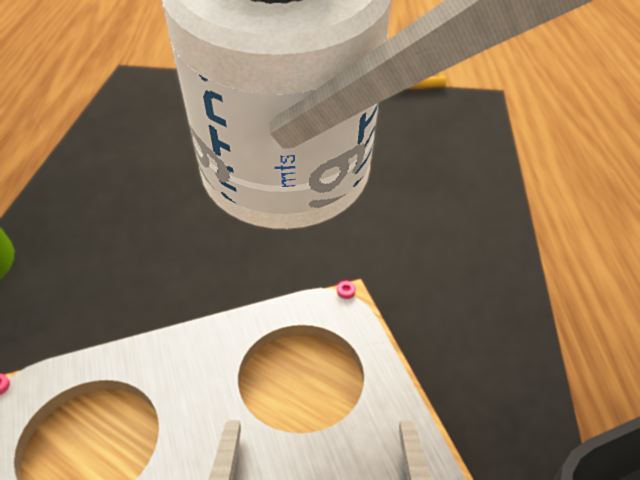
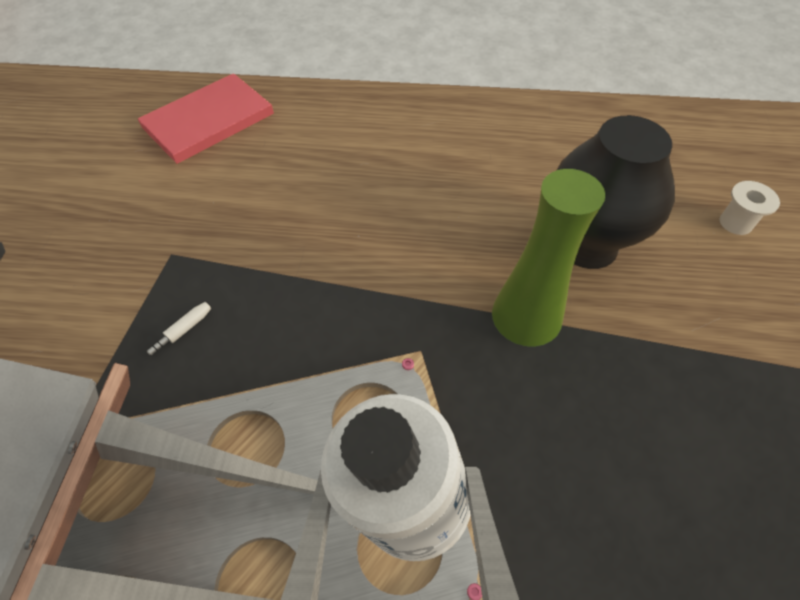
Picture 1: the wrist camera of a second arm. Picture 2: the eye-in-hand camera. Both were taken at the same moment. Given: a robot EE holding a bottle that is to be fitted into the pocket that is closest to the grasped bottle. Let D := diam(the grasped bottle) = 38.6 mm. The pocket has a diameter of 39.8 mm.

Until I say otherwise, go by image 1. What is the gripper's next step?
Swing the bottle's back end 11° farther from the camera, pivoting on its bottom. Move the bottle 2.5 mm right and 5.6 mm closer to the camera. Then push it straight in.
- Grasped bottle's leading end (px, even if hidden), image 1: (285, 166)
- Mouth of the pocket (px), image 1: (301, 374)
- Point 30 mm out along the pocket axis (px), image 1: (299, 313)
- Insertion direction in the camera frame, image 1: [-0.01, 0.72, 0.69]
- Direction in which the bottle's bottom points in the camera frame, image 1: [-0.02, 0.57, 0.82]
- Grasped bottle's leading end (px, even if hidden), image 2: (416, 500)
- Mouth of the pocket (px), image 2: (399, 546)
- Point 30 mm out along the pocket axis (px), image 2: (399, 533)
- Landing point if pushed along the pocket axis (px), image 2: (412, 541)
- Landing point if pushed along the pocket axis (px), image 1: (292, 360)
